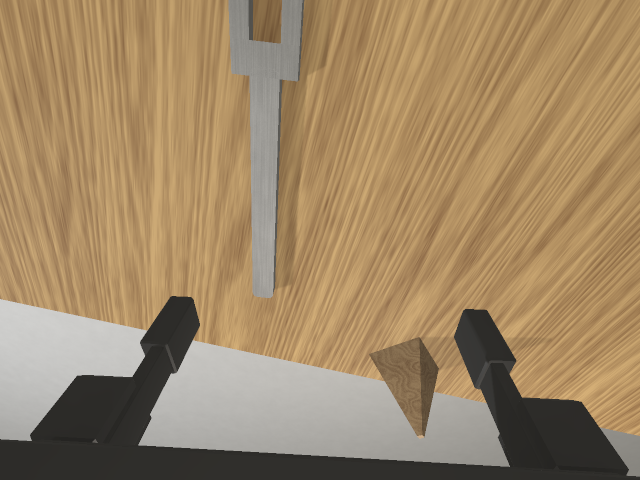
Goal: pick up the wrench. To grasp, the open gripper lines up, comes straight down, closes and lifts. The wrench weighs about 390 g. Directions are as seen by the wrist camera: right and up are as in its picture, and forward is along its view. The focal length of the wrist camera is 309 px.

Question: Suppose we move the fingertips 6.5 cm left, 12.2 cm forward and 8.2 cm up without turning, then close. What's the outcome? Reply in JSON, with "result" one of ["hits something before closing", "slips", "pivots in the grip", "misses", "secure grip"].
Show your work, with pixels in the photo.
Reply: Open fingertips: (174, 161) and (294, 165)
Their height above the table: 0.3 cm
Way in: clear.
The fingers overlap it by 0.8 cm from their tips.
Width at the pads: 1.8 cm
Once gripped, the pads press on it head-on.
Weight: about 390 g
Center of mass: (265, 166), 0.1 cm horizontally from the middle of where it's gripped
The pads can hold that.
Answer: {"result": "secure grip"}

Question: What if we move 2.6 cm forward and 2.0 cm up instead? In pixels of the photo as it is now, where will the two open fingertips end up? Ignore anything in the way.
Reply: (221, 251) and (430, 259)

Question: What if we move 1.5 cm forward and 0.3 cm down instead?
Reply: (212, 309) and (440, 319)

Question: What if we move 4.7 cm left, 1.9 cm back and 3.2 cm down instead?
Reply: (1, 442) and (315, 460)

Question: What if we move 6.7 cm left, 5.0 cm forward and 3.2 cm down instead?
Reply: (104, 352) and (278, 360)

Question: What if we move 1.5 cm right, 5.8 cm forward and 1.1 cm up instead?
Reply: (269, 264) and (436, 271)
